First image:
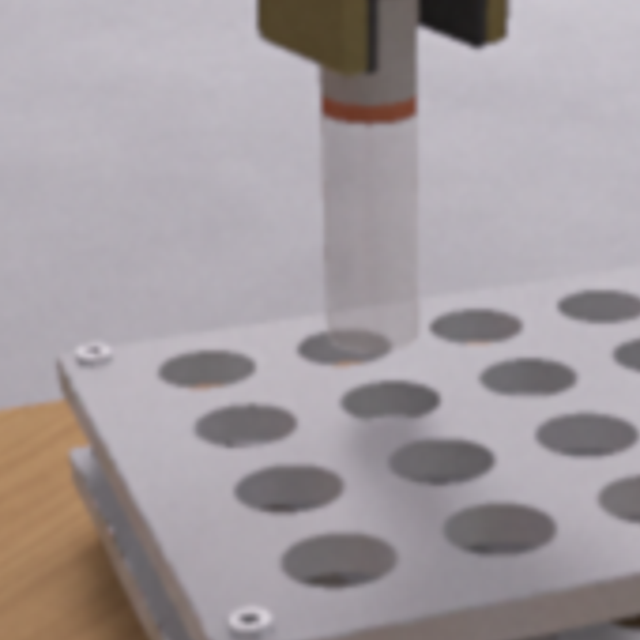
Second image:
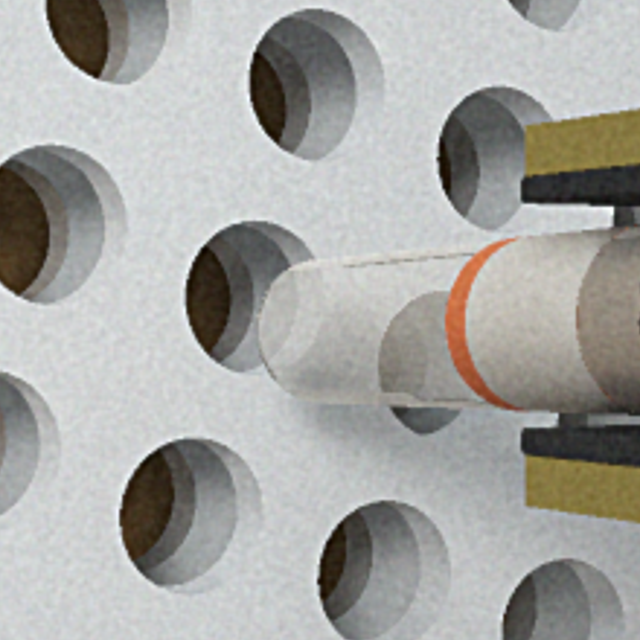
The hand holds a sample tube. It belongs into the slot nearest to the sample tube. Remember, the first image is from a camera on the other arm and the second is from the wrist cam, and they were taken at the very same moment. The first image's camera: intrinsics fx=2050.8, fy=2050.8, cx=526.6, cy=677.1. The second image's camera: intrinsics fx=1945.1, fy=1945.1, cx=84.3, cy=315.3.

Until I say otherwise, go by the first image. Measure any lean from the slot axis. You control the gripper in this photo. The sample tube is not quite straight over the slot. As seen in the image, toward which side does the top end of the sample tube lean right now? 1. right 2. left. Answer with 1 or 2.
1
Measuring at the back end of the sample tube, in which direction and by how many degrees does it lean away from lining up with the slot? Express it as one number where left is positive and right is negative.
-2°
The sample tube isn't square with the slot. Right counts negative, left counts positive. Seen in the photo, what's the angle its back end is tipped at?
-2°
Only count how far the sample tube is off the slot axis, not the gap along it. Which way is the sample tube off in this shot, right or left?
It's off to the left.
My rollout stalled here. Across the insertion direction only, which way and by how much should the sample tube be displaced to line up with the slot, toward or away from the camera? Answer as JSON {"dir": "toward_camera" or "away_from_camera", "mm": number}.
{"dir": "away_from_camera", "mm": 2.8}
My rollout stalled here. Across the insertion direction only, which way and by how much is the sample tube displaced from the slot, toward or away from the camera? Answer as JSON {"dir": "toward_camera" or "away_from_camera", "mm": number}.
{"dir": "toward_camera", "mm": 2.8}
